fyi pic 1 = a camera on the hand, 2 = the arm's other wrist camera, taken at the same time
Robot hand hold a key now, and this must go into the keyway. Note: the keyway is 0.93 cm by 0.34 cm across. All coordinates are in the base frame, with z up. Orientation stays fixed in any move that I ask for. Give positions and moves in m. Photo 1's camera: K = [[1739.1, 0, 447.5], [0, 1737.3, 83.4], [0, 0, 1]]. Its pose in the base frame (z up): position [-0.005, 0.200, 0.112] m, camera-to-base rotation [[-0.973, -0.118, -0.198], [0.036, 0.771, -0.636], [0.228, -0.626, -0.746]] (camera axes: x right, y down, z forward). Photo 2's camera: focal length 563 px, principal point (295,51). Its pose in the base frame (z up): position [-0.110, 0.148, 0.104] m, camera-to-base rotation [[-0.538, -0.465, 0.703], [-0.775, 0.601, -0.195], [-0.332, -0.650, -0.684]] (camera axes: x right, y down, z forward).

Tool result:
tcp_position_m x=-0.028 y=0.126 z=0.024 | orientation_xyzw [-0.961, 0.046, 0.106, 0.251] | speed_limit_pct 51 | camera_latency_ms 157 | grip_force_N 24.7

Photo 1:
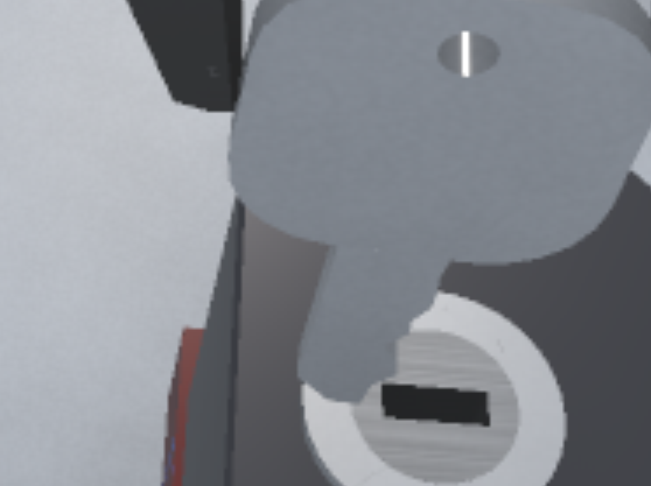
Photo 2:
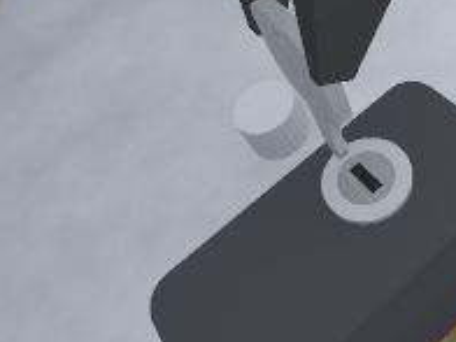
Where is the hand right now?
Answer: x=-0.028 y=0.126 z=0.024
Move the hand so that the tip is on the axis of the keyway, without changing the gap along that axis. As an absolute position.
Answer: x=-0.036 y=0.126 z=0.024
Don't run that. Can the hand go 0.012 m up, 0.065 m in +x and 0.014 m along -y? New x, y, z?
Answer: x=0.037 y=0.112 z=0.036
